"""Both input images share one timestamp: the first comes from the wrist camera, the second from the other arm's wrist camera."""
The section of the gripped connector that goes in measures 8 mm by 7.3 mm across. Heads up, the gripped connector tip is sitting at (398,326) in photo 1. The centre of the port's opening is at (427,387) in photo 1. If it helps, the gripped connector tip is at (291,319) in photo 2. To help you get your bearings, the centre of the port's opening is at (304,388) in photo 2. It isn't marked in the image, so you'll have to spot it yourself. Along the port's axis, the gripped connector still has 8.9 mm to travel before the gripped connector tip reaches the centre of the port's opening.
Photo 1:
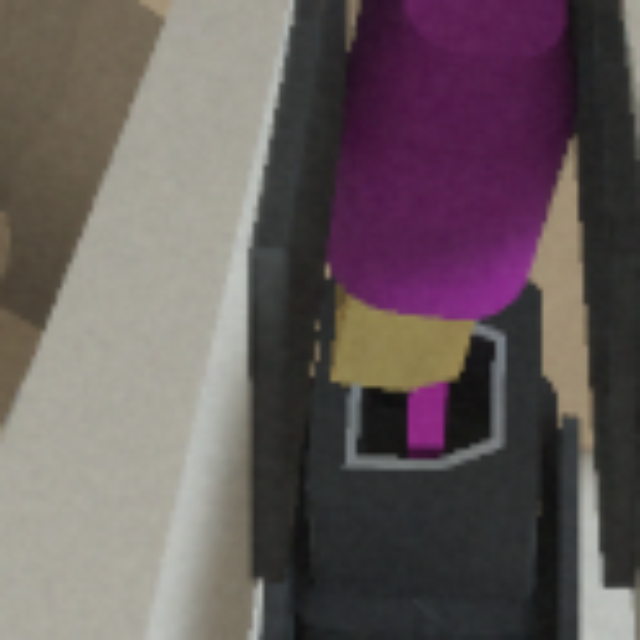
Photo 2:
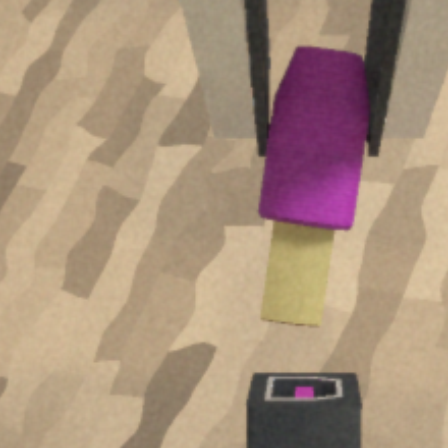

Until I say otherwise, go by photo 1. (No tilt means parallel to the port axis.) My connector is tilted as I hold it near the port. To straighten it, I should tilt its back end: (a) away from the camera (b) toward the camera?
b
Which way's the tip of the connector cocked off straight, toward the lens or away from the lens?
Toward
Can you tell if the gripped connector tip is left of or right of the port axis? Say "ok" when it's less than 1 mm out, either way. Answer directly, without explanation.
left
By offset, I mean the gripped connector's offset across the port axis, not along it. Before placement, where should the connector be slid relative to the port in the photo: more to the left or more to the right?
It should be slid more to the right.
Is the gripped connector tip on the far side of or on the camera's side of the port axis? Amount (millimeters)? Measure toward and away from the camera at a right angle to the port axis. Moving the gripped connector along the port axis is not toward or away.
camera's side, 0.6 mm
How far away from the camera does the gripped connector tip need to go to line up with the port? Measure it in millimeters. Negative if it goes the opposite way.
0.6
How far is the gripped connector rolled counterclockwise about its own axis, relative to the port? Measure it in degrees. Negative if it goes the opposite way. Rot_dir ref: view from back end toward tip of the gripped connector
-1
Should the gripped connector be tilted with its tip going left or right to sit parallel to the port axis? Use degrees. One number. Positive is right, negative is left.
9
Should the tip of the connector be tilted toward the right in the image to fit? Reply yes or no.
yes
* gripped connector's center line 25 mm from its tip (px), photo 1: (464,66)
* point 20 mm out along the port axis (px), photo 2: (304,229)
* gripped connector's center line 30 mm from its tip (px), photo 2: (326,73)
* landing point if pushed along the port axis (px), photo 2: (291,389)
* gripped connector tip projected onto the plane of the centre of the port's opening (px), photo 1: (399,398)
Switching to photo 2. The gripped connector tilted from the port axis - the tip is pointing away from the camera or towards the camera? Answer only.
towards
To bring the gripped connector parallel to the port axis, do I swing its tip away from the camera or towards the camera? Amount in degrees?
away, 4 degrees
